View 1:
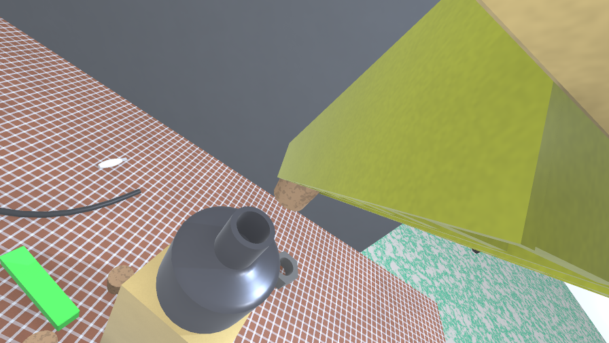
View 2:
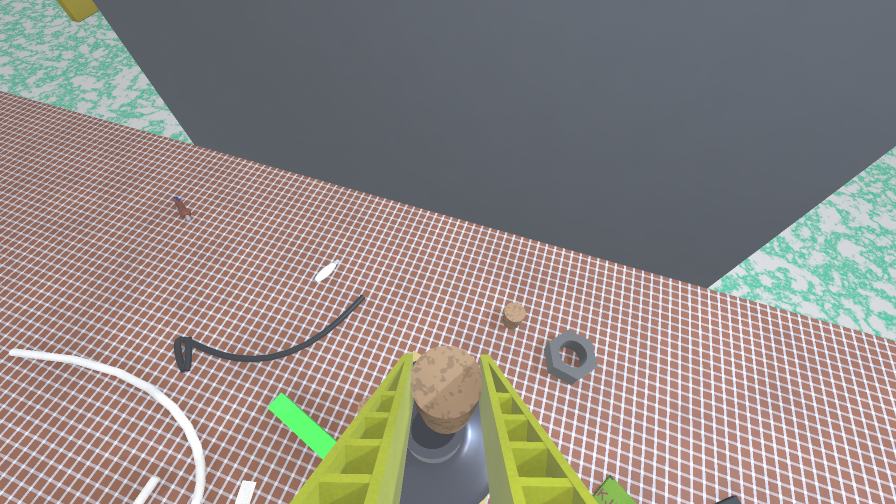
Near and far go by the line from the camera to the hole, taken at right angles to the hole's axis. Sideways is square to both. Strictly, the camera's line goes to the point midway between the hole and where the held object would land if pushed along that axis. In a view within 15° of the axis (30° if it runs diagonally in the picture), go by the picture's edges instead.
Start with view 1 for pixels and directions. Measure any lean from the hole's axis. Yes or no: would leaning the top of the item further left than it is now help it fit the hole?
no
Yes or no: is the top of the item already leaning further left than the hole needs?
yes
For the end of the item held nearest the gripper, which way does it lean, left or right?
left
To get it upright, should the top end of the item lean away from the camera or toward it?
toward
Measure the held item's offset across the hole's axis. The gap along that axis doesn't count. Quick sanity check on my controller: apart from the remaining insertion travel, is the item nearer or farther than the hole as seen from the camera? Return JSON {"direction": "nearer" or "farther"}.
{"direction": "farther"}
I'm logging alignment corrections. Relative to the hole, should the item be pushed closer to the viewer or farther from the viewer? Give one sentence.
It should be pushed closer to the viewer.
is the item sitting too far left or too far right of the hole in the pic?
too far right
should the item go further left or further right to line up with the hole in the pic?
further left
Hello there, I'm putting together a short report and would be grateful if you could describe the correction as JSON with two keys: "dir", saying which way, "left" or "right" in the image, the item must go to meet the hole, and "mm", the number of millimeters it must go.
{"dir": "left", "mm": 3.9}
